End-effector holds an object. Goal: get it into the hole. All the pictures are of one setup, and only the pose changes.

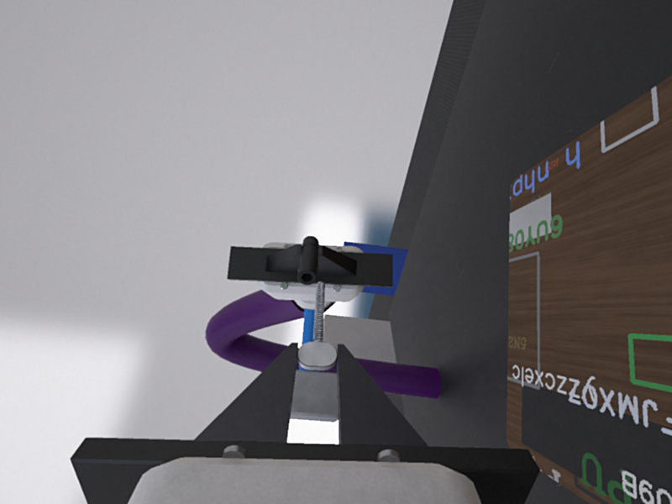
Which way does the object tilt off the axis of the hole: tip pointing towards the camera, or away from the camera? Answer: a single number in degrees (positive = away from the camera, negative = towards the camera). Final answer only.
-10
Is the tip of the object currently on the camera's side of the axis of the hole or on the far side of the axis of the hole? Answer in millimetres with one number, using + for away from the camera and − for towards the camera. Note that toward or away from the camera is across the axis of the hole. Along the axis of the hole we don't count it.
1.7
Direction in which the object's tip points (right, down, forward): [0.00, -0.66, 0.75]

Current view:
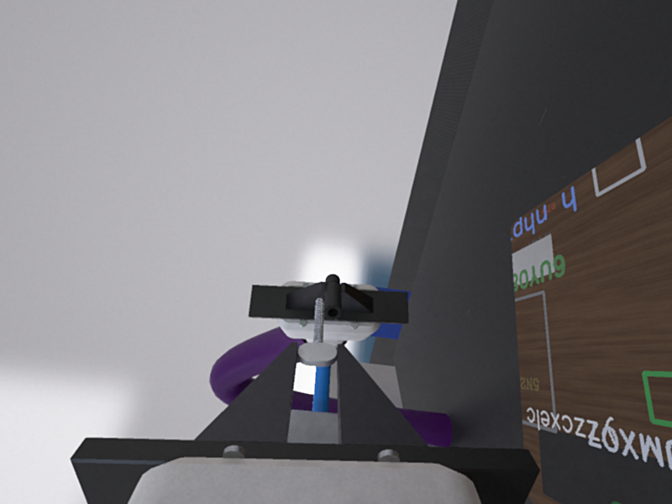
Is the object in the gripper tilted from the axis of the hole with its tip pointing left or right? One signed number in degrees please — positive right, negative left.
0
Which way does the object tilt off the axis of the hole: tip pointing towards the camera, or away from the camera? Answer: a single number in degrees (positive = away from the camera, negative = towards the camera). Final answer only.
0
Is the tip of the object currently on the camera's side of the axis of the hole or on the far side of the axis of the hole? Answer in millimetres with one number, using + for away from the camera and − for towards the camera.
-6.5
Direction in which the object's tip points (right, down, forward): [-0.02, -0.40, 0.91]

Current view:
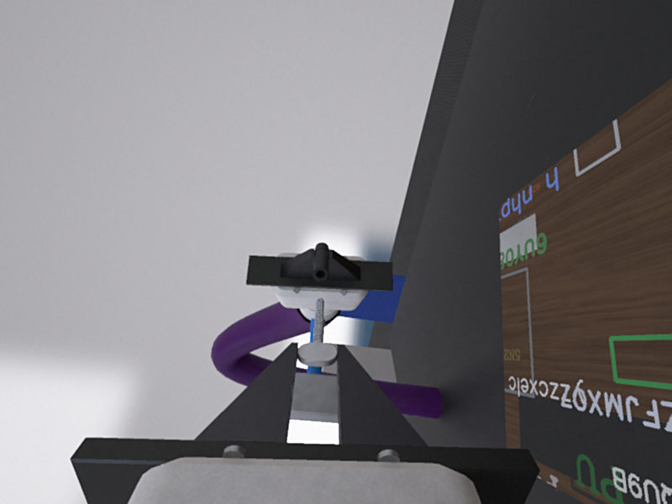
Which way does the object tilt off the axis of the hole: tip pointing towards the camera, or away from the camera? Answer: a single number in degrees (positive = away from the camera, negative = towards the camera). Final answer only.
2
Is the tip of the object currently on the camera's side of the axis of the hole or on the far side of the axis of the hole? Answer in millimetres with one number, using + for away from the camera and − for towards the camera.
0.1
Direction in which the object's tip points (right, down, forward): [-0.02, -0.40, 0.91]
